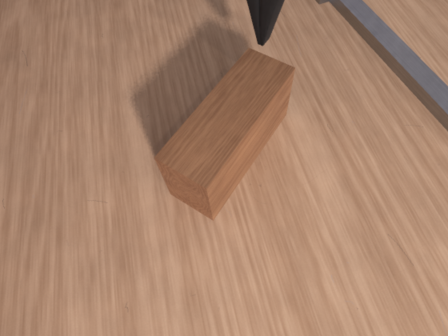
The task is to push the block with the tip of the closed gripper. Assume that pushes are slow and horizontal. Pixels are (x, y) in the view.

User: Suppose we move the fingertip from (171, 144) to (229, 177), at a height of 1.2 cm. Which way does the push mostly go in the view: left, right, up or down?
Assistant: right

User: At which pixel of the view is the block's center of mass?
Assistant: (231, 132)

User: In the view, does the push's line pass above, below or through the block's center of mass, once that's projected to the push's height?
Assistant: Below it

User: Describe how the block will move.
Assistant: It slides, and turns counterclockwise by about 40° (seen from above).
